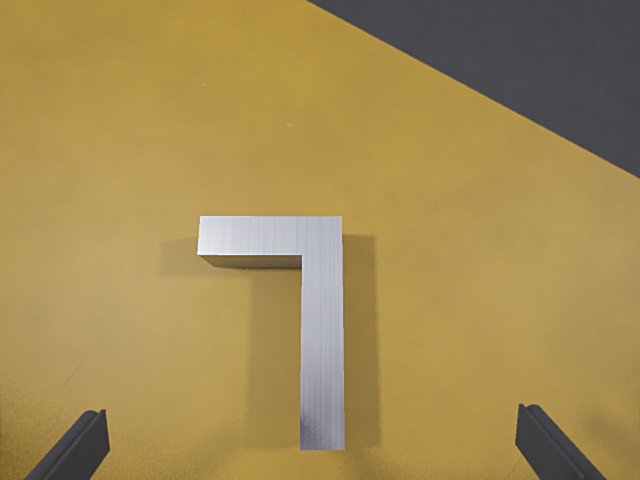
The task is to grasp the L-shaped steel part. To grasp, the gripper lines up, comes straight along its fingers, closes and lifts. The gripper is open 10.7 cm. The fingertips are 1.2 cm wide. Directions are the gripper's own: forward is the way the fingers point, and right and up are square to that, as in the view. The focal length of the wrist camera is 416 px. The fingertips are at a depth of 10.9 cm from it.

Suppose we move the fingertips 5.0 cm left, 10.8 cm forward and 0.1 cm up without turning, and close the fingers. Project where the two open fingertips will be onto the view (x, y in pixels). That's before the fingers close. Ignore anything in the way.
[111, 295] and [320, 293]

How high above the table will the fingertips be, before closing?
1.1 cm

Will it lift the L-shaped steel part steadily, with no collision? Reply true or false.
false

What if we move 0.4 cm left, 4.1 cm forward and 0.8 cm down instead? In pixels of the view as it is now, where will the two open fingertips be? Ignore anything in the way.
[153, 376] and [448, 373]
